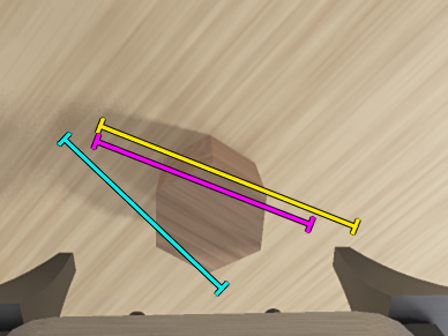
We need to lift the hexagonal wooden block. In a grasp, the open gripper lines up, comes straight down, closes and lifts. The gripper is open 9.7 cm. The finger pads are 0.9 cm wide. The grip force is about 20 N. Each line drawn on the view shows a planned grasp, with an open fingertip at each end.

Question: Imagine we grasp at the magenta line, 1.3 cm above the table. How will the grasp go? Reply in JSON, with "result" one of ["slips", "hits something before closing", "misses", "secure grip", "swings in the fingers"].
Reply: {"result": "secure grip"}
